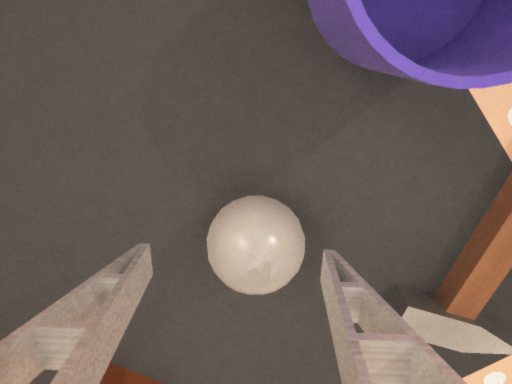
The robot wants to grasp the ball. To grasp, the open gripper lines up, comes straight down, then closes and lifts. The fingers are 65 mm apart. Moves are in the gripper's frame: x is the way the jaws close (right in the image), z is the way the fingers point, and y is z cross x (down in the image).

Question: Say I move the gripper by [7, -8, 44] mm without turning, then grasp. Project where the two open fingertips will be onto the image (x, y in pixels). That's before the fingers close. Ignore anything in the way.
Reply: [191, 195] and [325, 199]

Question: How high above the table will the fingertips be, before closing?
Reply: 27 mm

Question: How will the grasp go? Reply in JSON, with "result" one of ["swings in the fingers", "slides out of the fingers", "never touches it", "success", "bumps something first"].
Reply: {"result": "slides out of the fingers"}

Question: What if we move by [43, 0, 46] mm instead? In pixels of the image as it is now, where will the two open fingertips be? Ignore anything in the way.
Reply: [265, 211] and [397, 215]

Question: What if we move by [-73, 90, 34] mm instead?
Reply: [56, 355] and [170, 360]

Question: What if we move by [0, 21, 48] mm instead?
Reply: [182, 243] and [305, 247]

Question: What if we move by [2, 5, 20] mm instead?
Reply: [170, 243] and [319, 248]

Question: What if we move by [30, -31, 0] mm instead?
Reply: [227, 185] and [416, 191]

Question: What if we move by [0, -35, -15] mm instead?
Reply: [125, 188] and [339, 195]

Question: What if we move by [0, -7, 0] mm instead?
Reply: [149, 243] and [323, 249]
